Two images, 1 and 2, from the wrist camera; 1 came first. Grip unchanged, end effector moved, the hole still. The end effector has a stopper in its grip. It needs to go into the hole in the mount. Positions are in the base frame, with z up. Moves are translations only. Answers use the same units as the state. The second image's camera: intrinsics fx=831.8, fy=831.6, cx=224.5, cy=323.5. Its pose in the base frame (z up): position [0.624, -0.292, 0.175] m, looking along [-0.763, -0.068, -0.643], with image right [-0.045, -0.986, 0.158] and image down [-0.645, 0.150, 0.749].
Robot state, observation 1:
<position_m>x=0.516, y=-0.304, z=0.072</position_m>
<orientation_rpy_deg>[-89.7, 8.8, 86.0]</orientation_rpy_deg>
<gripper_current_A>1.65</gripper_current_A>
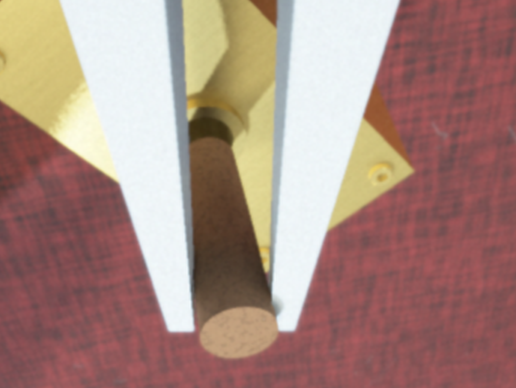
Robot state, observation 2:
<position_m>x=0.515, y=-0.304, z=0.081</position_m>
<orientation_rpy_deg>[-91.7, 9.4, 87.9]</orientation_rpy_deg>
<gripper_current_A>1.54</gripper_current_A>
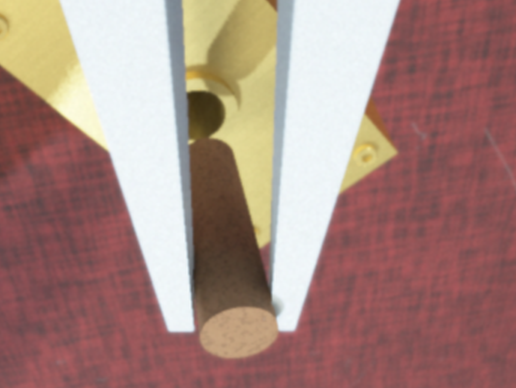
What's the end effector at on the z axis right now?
0.081 m
